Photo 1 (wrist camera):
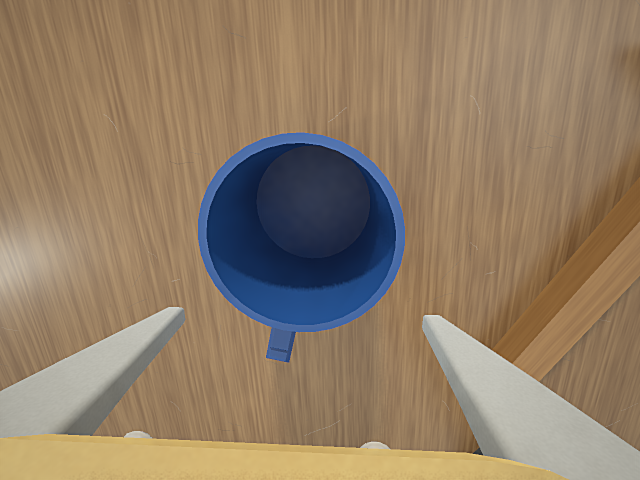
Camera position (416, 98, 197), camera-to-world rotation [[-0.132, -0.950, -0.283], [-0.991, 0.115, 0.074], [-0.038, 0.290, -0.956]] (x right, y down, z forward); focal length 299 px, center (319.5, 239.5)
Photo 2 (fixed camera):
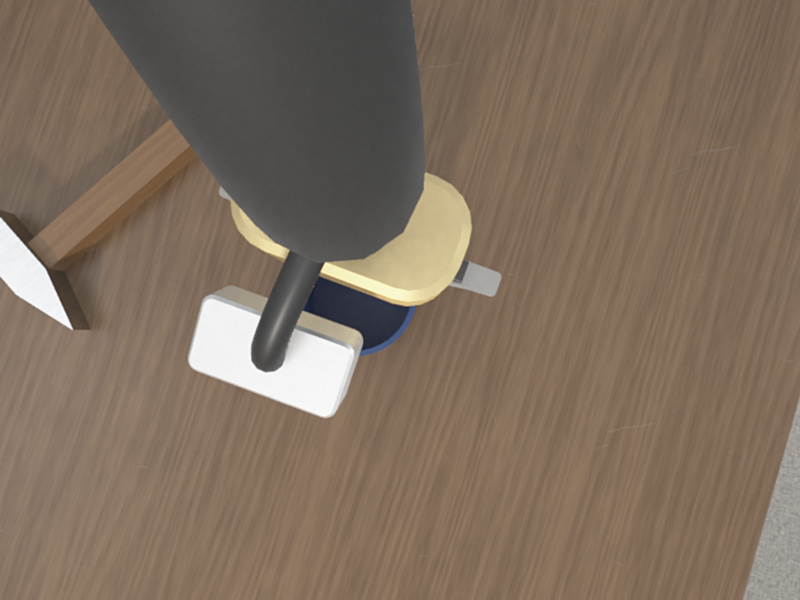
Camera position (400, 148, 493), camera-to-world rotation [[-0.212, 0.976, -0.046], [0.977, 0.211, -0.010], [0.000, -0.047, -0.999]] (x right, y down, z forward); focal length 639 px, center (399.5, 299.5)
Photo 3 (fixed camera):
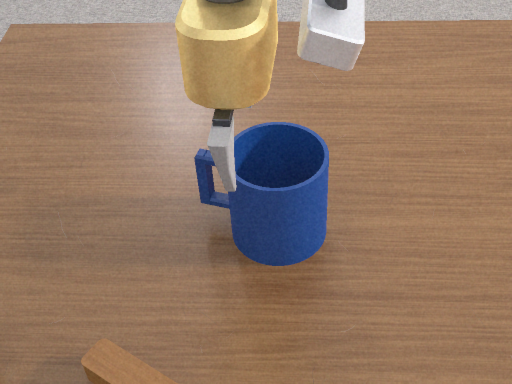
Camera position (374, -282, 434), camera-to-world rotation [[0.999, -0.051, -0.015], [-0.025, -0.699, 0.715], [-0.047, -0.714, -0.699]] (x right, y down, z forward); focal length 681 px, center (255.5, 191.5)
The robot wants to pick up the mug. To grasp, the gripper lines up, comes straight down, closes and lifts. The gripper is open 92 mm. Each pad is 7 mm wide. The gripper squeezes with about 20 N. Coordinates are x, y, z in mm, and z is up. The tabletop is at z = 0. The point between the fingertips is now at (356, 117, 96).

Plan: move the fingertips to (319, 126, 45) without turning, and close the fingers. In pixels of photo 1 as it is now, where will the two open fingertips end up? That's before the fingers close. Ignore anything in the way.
(226, 325) and (383, 330)

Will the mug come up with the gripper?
Yes
